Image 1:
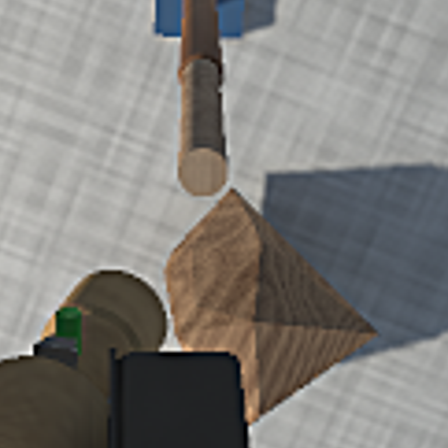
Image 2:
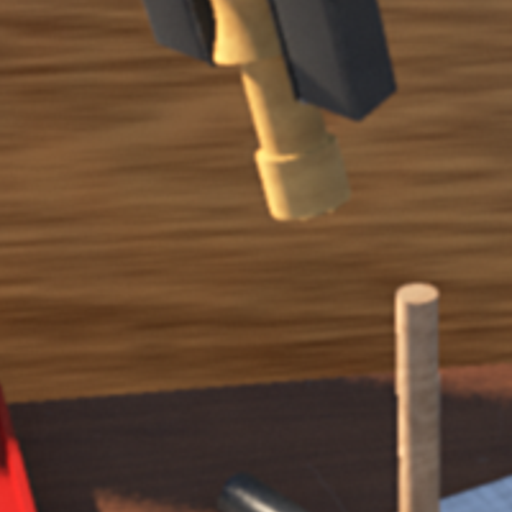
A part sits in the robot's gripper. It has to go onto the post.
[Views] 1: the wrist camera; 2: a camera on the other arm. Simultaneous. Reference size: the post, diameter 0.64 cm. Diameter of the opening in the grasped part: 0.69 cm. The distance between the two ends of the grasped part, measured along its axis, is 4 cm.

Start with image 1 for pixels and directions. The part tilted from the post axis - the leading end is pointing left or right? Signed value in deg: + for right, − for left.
13
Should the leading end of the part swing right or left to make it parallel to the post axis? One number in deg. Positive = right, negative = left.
-13
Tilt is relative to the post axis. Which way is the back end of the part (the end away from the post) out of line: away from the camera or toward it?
Away from the camera
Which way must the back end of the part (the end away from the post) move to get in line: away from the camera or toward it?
Toward it
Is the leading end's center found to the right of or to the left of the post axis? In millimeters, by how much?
left, 8.8 mm
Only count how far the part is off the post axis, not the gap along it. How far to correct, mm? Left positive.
-8.8 mm
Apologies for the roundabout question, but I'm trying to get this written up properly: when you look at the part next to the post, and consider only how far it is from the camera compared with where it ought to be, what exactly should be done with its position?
Move it closer to the camera
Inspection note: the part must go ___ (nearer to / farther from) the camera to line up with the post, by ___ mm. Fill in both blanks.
Nearer to, 13.1 mm
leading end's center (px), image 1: [118, 317]
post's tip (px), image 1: [202, 172]
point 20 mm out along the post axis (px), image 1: [203, 225]
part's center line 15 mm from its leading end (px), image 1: [75, 381]
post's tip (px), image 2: [417, 293]
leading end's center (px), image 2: [312, 205]
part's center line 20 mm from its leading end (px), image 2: [278, 79]
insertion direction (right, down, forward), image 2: [-0.04, 0.91, 0.42]
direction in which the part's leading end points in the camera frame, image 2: [0.19, 0.92, 0.33]
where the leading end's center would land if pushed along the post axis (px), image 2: [316, 304]
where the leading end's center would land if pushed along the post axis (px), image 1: [126, 264]
